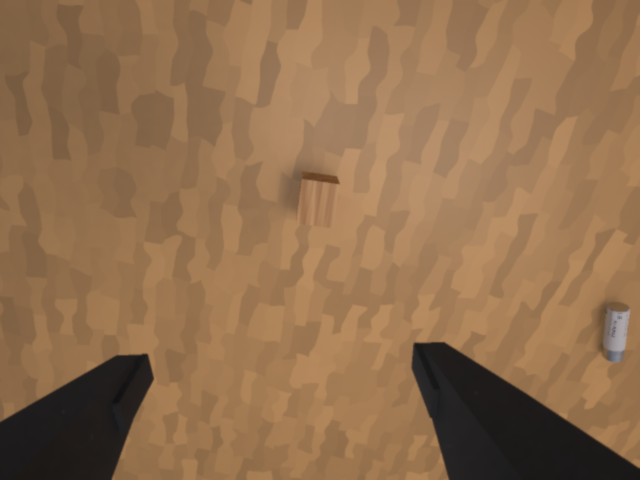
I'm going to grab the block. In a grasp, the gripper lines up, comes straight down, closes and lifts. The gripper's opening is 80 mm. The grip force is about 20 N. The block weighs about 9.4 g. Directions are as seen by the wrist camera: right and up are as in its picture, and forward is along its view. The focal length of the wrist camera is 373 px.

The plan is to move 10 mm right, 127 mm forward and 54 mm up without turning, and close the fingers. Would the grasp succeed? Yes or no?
Yes

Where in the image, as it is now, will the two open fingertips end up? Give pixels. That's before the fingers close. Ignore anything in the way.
(255, 215) and (379, 211)

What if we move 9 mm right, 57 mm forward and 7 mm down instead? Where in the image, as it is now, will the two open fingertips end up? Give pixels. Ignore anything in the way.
(227, 340) and (400, 332)
